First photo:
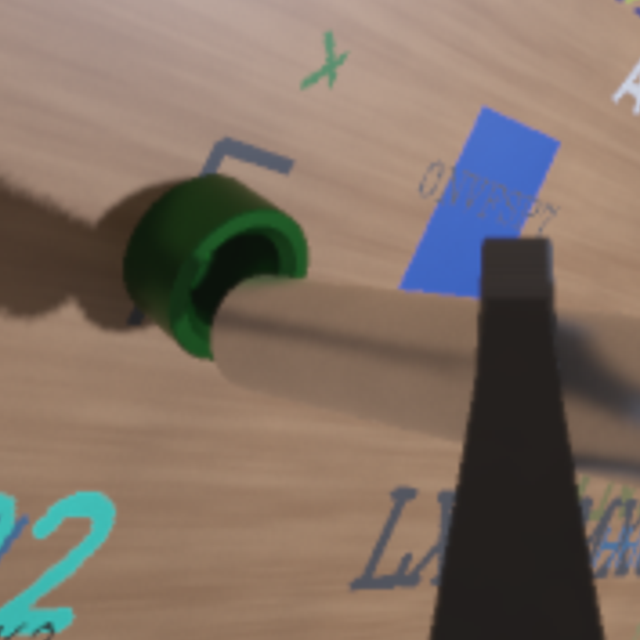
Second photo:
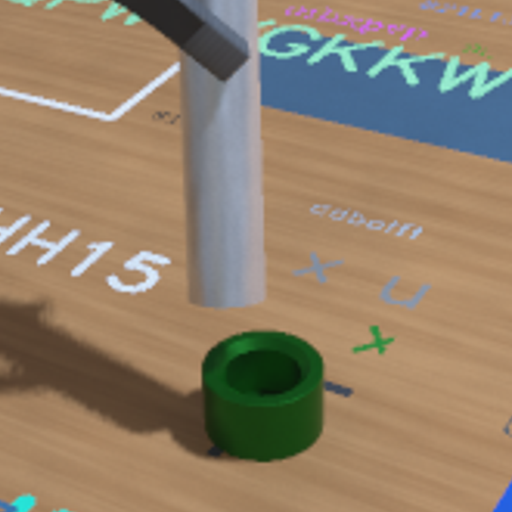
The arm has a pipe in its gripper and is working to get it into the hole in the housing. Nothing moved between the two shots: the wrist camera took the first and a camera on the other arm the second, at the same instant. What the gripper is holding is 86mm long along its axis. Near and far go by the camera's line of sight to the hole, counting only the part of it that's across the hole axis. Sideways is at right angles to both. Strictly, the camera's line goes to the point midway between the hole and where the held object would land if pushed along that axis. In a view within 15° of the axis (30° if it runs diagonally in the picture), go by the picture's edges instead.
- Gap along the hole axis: 16.5 mm
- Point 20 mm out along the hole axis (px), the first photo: [313, 340]
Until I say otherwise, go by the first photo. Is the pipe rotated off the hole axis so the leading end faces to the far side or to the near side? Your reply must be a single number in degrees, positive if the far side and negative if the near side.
17
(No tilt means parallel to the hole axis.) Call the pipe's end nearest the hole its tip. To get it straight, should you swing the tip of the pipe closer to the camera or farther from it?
closer
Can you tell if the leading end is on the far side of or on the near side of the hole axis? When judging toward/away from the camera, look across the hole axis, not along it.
Near side
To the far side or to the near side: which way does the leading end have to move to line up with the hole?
Far side
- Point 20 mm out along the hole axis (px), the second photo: [260, 291]
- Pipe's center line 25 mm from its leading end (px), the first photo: [355, 349]
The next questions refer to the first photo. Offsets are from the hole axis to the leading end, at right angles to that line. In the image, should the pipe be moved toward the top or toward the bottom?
Top
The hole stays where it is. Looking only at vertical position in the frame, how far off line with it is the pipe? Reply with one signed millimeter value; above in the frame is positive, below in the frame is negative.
-3.8 mm
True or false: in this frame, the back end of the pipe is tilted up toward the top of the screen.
True
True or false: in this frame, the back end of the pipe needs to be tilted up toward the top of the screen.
False
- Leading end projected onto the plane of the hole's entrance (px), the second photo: [229, 359]
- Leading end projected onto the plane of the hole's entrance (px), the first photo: [205, 285]
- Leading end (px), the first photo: [260, 332]
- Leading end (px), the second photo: [226, 298]
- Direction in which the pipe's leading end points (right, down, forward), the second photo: [0.05, 0.97, 0.24]
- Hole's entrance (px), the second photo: [262, 365]
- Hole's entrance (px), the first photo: [243, 285]
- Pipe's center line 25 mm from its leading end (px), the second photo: [222, 183]
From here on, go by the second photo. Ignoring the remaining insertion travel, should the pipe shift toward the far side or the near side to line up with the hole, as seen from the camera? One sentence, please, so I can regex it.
It should shift toward the near side.
